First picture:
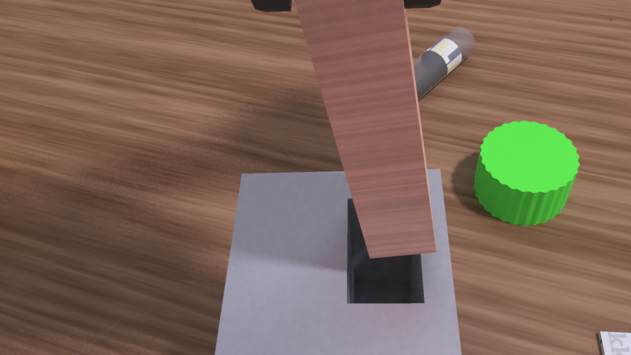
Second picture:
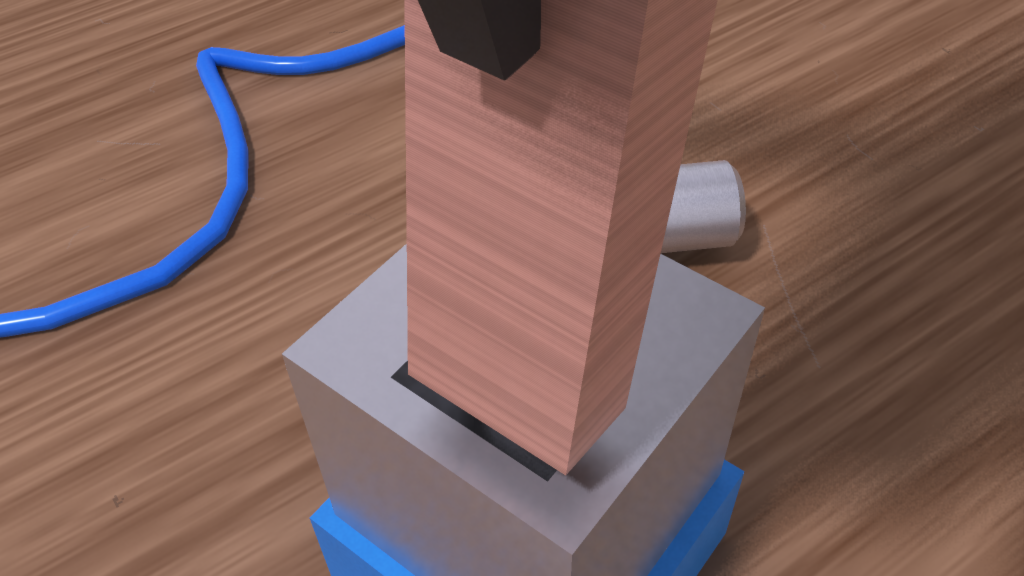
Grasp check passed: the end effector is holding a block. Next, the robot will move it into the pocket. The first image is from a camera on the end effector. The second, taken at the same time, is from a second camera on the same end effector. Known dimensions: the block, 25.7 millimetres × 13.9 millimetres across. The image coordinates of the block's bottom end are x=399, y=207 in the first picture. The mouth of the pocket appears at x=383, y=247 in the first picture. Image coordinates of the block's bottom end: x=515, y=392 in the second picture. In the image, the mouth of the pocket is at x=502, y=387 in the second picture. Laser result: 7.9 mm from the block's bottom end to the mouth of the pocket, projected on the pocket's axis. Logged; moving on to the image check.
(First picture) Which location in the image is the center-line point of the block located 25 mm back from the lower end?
x=384, y=130
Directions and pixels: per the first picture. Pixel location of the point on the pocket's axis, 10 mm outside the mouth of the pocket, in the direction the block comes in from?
x=383, y=222
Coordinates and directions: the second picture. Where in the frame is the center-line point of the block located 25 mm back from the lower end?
x=530, y=251
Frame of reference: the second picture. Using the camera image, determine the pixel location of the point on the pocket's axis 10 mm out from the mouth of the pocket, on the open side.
x=500, y=345
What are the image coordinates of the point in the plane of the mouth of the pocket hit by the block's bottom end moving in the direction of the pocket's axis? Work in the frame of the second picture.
x=516, y=425
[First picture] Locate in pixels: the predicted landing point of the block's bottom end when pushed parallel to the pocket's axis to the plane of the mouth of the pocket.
x=398, y=227
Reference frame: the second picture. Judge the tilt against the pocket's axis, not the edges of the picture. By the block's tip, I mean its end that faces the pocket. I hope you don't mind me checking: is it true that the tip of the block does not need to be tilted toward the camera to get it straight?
Yes
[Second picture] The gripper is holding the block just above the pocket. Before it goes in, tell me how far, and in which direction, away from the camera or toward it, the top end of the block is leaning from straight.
6 degrees, away from the camera
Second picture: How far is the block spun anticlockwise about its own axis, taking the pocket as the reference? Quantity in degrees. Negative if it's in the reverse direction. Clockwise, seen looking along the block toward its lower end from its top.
+1
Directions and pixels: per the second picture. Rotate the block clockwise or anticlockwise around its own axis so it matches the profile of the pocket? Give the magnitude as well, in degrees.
clockwise, 1°
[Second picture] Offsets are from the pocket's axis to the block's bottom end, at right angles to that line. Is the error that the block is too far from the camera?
No
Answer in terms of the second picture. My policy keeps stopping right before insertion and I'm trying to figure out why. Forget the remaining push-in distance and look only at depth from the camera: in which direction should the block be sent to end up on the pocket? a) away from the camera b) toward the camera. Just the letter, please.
a
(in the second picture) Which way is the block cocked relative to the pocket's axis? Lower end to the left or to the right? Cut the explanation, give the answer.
left
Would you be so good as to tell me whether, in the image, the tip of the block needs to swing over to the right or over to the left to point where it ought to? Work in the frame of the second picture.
It needs to swing 5° over to the right.
